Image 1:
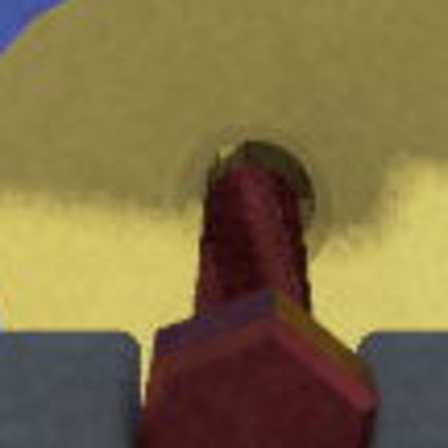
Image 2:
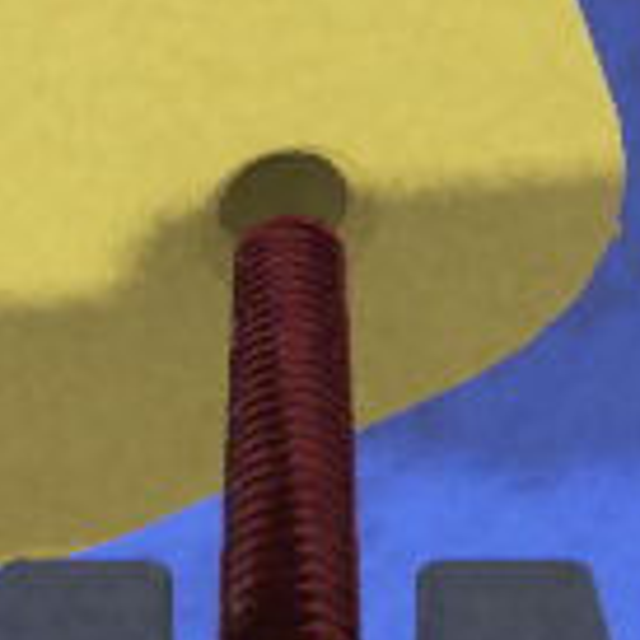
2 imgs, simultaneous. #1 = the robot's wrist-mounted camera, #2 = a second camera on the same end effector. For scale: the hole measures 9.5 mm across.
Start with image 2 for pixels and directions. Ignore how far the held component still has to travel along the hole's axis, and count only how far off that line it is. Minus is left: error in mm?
-0.8 mm
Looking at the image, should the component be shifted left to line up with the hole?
No
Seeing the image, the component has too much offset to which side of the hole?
The left
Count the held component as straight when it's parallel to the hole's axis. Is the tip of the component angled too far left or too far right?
Too far right
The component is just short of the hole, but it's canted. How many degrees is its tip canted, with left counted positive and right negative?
-13°
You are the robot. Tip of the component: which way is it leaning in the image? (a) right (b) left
a
